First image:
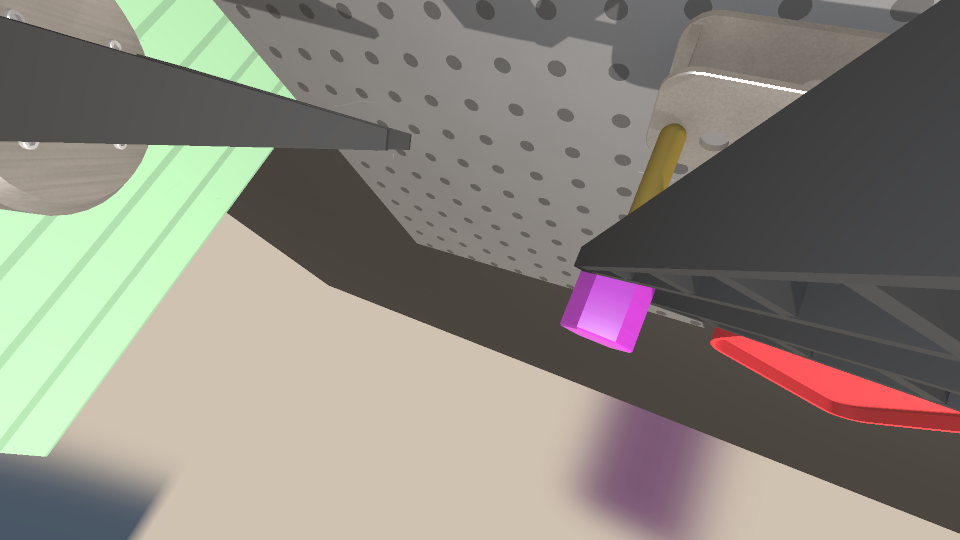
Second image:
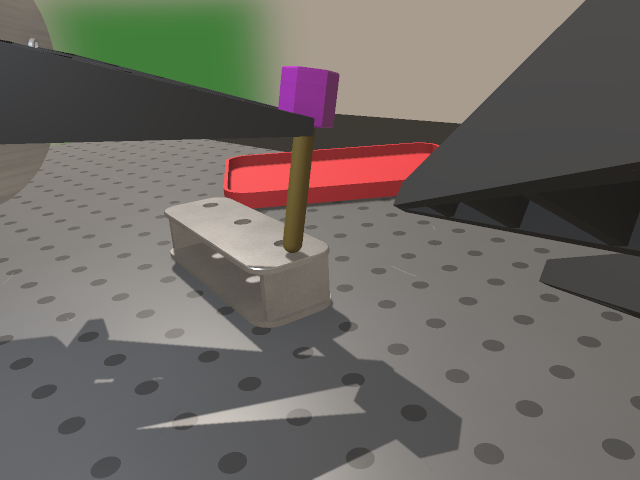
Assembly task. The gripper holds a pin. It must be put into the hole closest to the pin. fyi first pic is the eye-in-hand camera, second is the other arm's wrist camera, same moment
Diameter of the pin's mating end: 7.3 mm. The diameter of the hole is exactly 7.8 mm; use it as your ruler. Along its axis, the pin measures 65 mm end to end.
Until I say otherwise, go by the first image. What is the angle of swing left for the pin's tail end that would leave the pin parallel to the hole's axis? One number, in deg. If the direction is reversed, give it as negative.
-1

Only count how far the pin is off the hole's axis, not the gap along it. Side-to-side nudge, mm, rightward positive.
10.7 mm

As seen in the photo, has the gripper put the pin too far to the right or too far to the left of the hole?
It has put it too far to the left.

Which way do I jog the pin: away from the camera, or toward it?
away

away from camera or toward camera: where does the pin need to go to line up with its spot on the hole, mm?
away from camera, 3.6 mm

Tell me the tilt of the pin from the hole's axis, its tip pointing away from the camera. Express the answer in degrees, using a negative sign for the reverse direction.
-11

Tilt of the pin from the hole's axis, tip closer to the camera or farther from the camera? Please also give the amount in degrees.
Closer, 11°
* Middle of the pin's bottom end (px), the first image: (676, 126)
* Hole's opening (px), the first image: (713, 141)
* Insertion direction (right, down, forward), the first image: [0.42, -0.85, 0.31]
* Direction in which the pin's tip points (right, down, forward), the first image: [0.39, -0.91, 0.13]
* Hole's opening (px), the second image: (283, 243)
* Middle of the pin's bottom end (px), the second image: (291, 252)
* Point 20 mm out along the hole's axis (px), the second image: (279, 193)
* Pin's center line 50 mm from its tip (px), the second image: (306, 114)
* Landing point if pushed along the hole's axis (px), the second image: (291, 253)
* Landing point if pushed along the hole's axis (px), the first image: (677, 125)
